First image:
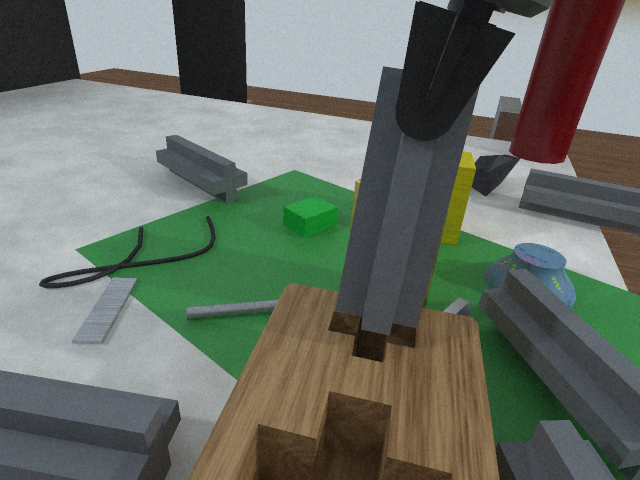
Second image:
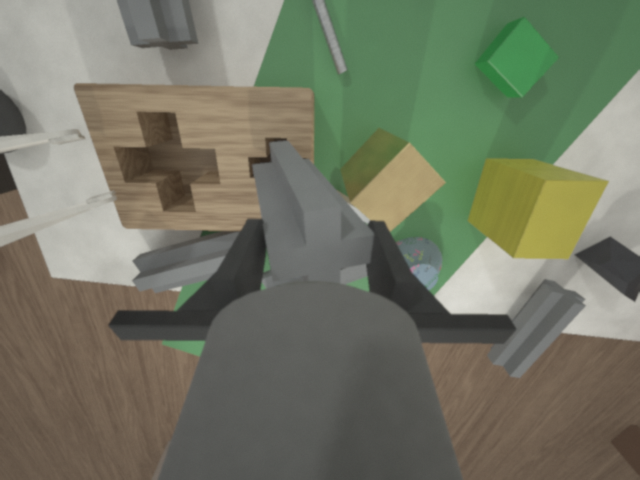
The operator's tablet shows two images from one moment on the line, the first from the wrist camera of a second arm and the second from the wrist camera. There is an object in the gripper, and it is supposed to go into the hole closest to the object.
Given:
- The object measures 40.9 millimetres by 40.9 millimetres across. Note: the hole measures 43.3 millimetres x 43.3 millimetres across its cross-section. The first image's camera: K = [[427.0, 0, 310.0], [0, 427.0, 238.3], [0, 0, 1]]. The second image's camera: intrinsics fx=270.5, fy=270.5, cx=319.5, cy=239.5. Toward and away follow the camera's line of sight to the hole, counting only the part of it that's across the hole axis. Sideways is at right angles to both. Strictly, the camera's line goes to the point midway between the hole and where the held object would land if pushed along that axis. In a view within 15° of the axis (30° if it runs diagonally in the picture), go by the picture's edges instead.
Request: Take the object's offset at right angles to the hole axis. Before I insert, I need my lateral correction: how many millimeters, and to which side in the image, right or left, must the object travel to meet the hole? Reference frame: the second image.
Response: 3.7 mm, left

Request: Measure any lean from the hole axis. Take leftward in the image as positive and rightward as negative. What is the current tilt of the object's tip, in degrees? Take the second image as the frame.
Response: 14°

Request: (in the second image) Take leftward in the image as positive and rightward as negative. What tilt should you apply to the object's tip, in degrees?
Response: -14°

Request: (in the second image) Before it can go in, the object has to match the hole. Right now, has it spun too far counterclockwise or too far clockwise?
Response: counterclockwise

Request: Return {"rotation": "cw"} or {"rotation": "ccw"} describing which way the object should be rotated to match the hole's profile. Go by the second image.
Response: {"rotation": "cw"}

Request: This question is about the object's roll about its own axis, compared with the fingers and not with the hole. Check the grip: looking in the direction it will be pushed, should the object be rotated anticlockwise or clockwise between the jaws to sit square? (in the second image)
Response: It should be rotated clockwise between the jaws.

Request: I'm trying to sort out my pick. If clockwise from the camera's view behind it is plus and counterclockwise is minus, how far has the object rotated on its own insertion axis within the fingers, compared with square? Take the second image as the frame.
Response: -3°

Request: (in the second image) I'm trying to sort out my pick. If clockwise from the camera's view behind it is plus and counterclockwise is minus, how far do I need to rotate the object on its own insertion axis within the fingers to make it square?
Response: 3°
